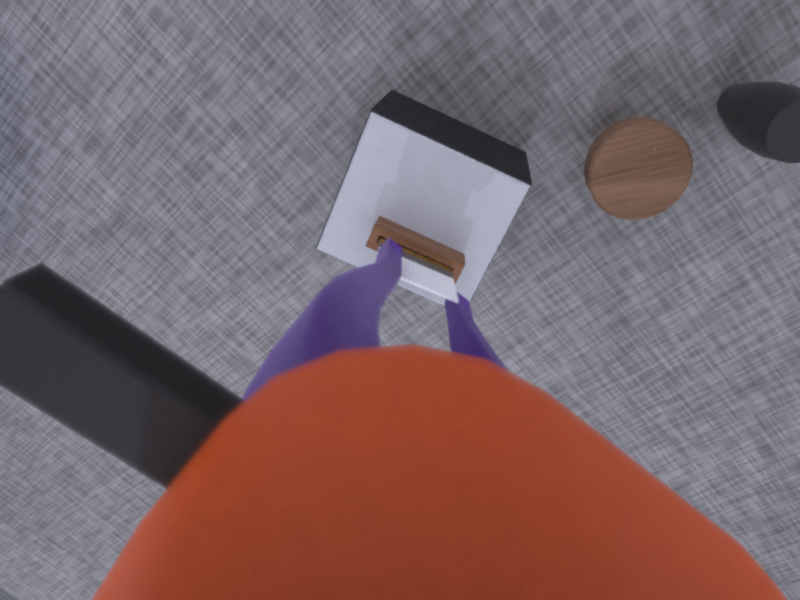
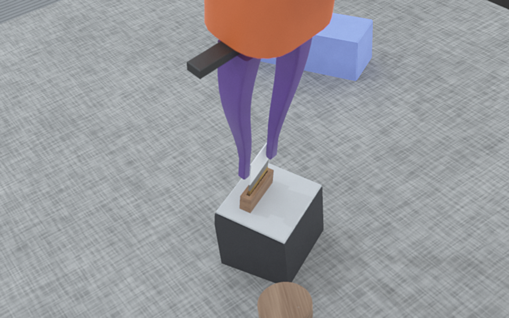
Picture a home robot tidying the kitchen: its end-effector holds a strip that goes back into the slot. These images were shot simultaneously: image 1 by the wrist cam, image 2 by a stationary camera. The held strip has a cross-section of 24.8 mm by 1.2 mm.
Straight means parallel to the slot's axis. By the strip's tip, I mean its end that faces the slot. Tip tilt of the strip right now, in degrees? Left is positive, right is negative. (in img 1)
+4°

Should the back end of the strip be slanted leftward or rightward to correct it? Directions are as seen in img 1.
It should be slanted leftward.

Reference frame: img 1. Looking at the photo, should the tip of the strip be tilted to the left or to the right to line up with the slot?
To the right.

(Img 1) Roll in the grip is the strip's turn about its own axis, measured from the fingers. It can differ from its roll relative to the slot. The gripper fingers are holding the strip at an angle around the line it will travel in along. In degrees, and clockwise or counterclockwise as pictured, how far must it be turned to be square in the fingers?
15 degrees, clockwise

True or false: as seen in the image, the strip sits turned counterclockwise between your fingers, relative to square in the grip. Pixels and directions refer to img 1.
True
